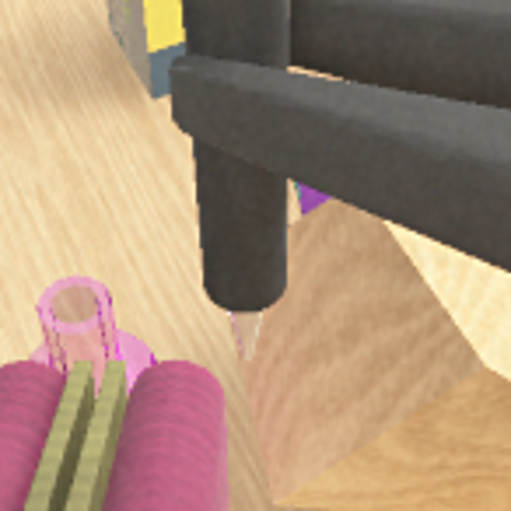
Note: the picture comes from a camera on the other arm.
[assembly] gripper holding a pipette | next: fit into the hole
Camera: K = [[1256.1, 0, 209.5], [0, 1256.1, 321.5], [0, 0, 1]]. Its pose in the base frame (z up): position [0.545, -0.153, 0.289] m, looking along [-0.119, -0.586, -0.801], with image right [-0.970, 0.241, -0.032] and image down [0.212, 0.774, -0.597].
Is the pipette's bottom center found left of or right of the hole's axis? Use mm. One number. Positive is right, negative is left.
28.6
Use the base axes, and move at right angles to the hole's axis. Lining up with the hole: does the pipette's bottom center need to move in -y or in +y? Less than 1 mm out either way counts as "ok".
-y
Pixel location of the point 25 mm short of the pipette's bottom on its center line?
[244, 263]
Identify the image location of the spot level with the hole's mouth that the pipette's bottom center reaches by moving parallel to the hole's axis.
[248, 369]
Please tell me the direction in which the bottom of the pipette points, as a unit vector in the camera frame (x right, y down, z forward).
[0.04, 0.59, 0.80]
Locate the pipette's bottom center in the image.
[247, 357]
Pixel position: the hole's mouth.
[74, 304]
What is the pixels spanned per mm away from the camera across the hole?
4.4
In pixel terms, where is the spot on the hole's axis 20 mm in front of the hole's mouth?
[60, 230]
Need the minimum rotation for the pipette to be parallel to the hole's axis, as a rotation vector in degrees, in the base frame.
[0, -1, 0]
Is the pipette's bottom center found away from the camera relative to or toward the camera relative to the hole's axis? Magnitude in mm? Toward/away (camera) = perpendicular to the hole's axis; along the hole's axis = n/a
Toward, 18.0 mm
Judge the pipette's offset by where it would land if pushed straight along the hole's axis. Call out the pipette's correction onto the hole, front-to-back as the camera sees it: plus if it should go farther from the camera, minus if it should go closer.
+18.0 mm
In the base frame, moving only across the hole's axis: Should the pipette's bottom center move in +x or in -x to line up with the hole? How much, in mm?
+x, 26.0 mm
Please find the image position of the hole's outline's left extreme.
[50, 307]
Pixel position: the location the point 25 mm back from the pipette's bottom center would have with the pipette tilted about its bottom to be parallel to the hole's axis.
[246, 262]
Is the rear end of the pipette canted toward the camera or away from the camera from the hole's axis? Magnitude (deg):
0 deg
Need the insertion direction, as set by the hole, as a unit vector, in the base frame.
[0.00, 0.00, -1.00]
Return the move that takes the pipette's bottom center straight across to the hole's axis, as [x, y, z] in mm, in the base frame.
[26.0, -21.5, 0.0]
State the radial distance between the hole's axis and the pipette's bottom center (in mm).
33.8 mm
